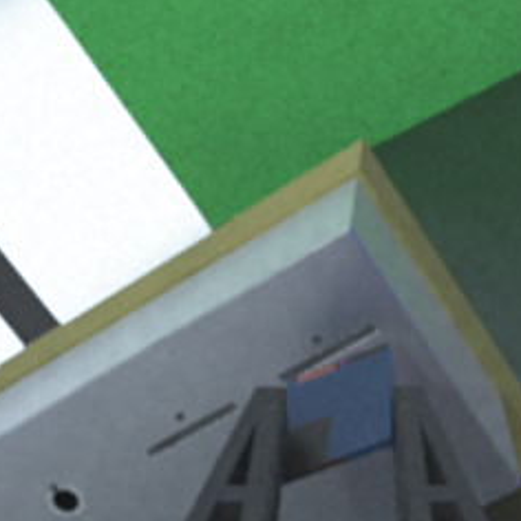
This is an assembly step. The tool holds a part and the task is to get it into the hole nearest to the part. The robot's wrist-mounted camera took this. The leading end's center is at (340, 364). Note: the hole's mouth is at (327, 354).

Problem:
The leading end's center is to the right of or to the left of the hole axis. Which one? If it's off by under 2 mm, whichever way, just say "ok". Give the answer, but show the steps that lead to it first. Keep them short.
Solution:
Leading end at (340, 364), hole at (327, 354)
Gap along the axis ≈ 7.0 mm
Pushed straight in, it lands at (342, 349)
Its miss has a component of 14.3 px to the right
Scale that way ≈ 4.61 px/mm
Offset = 14.3 / 4.61 = 3.1 mm
=> right
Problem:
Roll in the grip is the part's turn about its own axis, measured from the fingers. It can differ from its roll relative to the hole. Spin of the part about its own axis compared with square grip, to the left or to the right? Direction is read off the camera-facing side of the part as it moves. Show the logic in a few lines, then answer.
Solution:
Across its leading end, its midline runs from (289, 384) to (392, 343)
Square in the fingers, that would run from (283, 363) to (398, 365)
So it's rolled about 26° to the left
=> left
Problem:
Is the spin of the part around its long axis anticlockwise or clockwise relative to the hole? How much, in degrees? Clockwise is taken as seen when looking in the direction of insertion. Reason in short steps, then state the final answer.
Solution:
Across its leading end, its midline runs from (289, 384) to (392, 343)
Matched to the hole, that would run from (293, 389) to (389, 338)
So it's rolled about 7° clockwise
=> 7° clockwise
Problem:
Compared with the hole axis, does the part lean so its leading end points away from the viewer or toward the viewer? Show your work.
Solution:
If it were straight, the part would be seen about 28° from end-on
It's seen about 32° from end-on
Its rear end leans 32 - 28 = 4° away from the viewer, so its leading end points toward the viewer
=> toward
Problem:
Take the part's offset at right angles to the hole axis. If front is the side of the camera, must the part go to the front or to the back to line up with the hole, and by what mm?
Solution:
To the back, 1.7 mm.
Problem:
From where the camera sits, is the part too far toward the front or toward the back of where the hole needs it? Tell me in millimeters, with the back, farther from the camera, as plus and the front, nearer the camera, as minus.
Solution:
-1.7 mm
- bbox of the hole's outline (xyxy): [278, 323, 377, 384]
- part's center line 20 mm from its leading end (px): (334, 422)
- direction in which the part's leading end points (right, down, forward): [0.04, -0.39, 0.92]
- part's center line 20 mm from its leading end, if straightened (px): (334, 415)
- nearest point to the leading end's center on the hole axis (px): (324, 369)
